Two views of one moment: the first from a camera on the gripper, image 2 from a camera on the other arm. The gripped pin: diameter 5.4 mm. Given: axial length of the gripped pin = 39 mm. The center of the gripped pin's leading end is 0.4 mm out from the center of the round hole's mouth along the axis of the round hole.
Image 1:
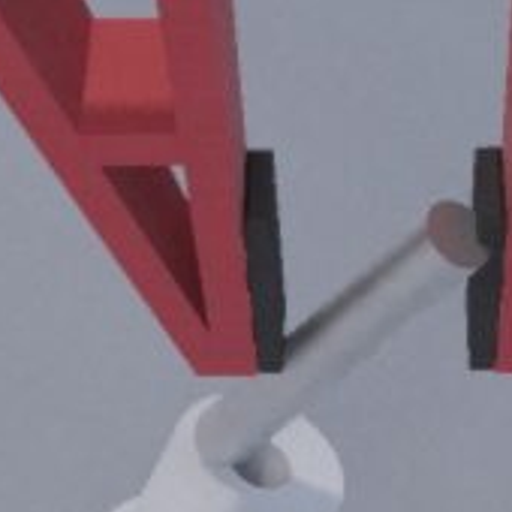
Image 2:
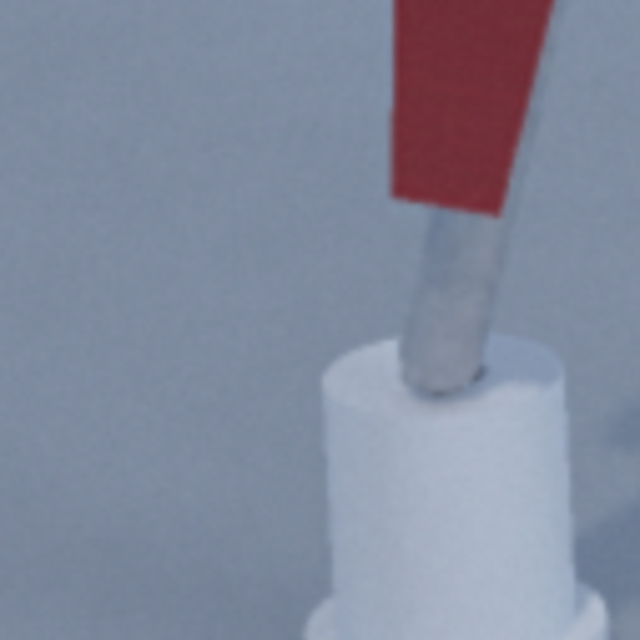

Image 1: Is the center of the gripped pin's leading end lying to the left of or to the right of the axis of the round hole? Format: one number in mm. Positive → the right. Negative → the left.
-4.3
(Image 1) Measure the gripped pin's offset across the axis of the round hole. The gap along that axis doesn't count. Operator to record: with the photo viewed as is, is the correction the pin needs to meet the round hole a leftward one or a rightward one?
Rightward
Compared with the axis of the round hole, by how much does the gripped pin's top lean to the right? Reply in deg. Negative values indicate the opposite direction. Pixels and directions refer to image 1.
12
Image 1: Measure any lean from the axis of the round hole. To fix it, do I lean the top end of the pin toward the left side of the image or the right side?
Left side
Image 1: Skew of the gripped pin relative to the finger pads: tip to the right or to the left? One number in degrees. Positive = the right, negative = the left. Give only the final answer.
-31
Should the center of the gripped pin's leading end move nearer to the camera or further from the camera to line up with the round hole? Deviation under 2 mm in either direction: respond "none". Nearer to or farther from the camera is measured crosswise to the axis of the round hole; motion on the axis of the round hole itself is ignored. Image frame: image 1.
none
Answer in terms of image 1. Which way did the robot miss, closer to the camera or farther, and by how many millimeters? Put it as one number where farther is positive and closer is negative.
-1.5 mm
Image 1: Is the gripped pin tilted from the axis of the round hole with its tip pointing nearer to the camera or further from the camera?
Further
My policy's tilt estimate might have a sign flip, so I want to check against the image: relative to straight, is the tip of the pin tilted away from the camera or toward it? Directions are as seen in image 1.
The tip is tilted away from the camera.
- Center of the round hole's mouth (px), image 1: (260, 462)
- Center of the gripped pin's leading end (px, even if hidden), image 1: (211, 446)
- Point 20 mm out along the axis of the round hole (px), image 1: (351, 304)
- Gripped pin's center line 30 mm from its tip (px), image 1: (393, 290)
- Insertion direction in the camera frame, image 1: [-0.41, 0.69, 0.60]
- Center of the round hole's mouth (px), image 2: (442, 372)
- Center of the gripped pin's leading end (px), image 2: (430, 392)
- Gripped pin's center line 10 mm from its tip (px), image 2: (467, 238)
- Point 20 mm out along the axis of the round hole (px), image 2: (426, 69)
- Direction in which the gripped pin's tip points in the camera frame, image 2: [-0.23, 0.97, 0.03]
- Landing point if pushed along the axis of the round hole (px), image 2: (431, 397)
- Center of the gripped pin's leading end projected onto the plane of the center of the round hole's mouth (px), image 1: (210, 449)
